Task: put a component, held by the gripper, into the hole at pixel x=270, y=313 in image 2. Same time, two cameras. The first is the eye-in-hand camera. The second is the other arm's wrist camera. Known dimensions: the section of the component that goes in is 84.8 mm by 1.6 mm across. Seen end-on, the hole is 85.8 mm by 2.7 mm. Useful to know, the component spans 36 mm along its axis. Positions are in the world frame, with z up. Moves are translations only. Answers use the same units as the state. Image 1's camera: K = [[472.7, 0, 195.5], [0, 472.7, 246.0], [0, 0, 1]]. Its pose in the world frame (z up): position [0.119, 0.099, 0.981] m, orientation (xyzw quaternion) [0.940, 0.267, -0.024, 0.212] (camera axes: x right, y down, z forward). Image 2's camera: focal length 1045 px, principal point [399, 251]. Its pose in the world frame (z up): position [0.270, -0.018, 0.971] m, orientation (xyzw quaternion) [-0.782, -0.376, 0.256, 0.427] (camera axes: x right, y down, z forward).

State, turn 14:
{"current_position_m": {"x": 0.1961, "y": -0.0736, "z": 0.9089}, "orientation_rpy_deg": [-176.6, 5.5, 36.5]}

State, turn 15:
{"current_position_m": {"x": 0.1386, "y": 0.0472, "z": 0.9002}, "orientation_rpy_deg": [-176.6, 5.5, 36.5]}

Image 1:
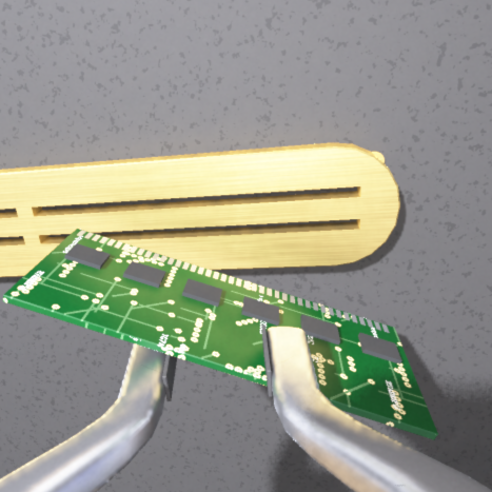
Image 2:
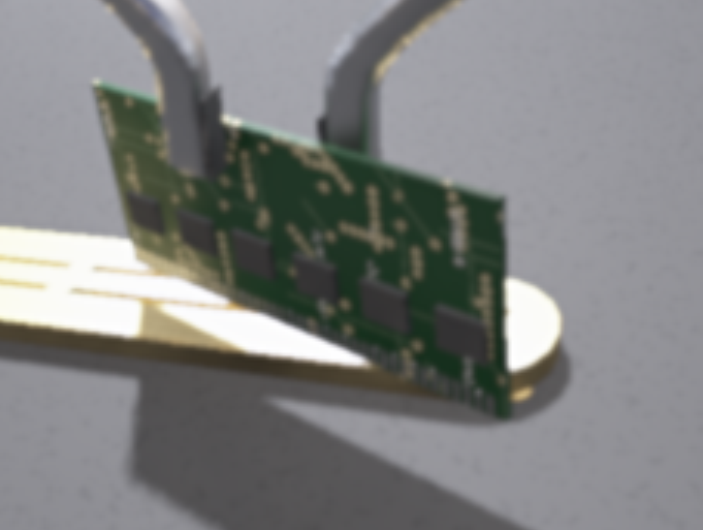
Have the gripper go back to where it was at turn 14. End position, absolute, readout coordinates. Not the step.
{"x": 0.1961, "y": -0.0736, "z": 0.9089}

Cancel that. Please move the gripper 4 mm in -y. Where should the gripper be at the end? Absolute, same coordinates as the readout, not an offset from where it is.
{"x": 0.1386, "y": 0.0432, "z": 0.9002}
